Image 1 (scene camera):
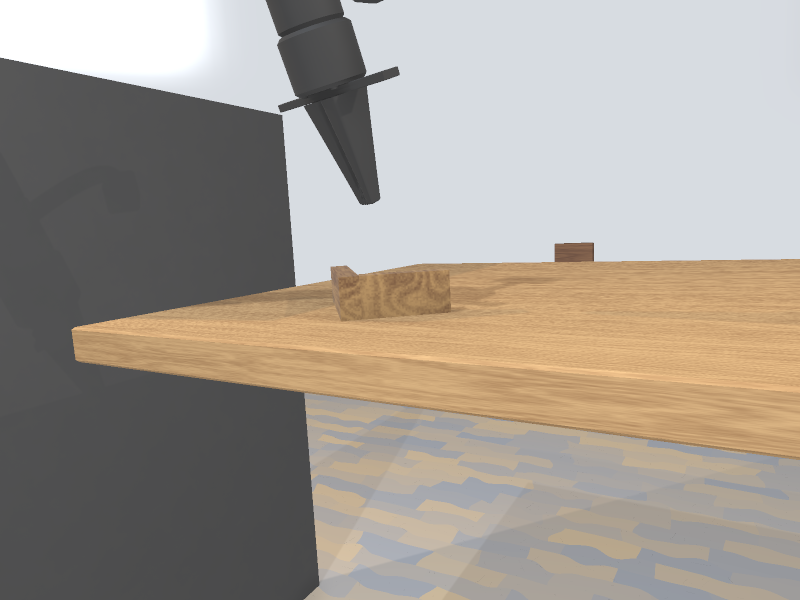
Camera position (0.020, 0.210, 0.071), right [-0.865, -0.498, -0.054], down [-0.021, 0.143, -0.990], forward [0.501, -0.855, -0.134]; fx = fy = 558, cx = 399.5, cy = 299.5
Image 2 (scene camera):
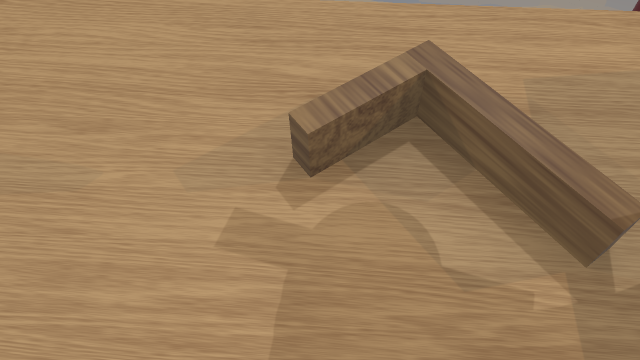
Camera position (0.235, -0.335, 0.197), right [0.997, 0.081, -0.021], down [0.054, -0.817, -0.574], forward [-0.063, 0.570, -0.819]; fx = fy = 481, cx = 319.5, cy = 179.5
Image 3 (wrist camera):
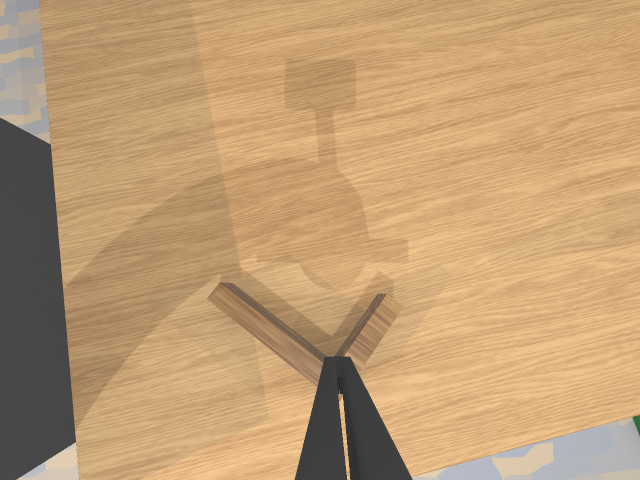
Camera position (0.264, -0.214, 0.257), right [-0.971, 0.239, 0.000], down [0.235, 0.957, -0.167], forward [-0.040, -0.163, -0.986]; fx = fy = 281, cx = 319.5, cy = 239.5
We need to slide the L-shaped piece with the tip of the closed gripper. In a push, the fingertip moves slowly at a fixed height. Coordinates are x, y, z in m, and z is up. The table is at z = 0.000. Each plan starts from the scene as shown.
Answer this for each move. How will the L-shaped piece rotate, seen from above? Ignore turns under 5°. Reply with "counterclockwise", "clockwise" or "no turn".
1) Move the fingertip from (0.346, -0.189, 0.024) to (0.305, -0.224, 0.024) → clockwise
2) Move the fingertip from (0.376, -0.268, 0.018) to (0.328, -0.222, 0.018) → no turn
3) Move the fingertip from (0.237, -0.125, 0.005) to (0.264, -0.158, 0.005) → no turn
